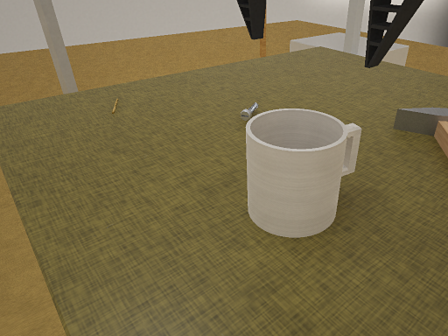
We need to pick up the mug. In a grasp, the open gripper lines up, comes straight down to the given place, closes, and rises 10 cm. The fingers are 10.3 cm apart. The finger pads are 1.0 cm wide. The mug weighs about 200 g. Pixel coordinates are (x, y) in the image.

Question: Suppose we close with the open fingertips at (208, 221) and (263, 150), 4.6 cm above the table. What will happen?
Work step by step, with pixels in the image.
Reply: Way in: a finger hits the mug at (258, 114).
Answer: A finger hits the mug on the way in.
